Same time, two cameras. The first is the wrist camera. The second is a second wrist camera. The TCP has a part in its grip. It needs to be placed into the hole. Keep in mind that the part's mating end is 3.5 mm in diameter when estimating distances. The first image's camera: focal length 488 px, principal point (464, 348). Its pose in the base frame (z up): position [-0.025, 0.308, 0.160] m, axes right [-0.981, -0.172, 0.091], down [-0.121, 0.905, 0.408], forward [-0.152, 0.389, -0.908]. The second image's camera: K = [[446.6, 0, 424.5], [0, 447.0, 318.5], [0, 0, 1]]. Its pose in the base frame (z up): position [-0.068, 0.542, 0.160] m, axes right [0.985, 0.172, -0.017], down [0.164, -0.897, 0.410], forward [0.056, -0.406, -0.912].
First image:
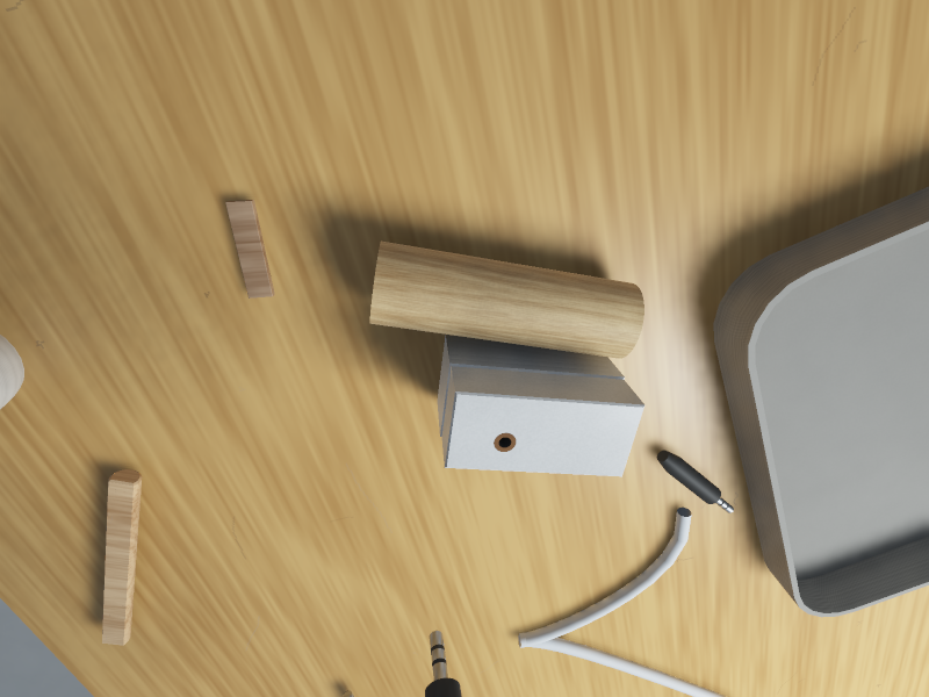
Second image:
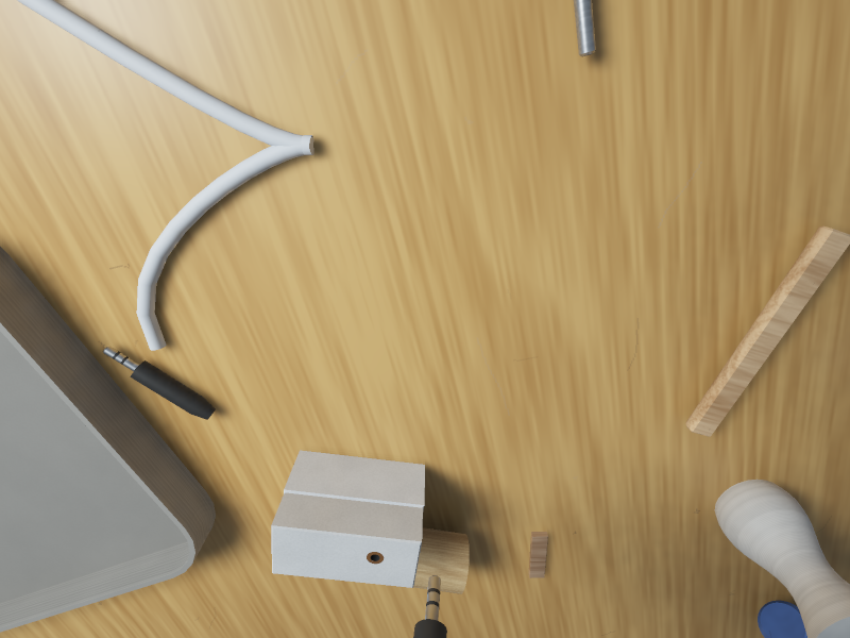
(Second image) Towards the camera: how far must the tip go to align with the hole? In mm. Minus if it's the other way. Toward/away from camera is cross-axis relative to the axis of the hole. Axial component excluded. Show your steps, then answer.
The second image: tip at (434, 578), hole at (375, 557)
The first image: tip at (435, 633), hole at (505, 442)
Let g be the gap along the axis, d the offset away from the second image's camera, and s the offset to the right in the second image
s ≈ 19.9 mm
In the second image it looks 3.4 mm out along the axis: 0.8 g + 0.61 d - 0.04 s = 3.4
In the first image it looks 41.8 mm out along the axis: 0.59 g - 0.76 d - 0.27 s = 41.8
Solving: g = 33.0 mm, d = -36.4 mm
Answer: -36.4

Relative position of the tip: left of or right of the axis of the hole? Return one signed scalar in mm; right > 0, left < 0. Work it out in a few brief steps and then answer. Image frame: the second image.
Tip at (434, 578), hole at (375, 557)
Gap along the axis ≈ 32.9 mm
Pushed straight in, it lands at (434, 489)
Its miss has a component of 54.3 px right
Scale that way ≈ 2.73 px/mm
Offset = 54.3 / 2.73 = 19.9 mm
Answer: 19.9
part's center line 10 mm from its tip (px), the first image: (440, 672)
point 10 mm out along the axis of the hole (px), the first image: (511, 463)
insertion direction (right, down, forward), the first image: [-0.09, -0.41, 0.91]
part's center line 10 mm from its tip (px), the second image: (432, 613)
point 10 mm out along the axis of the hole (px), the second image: (371, 582)
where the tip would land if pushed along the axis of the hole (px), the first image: (431, 537)
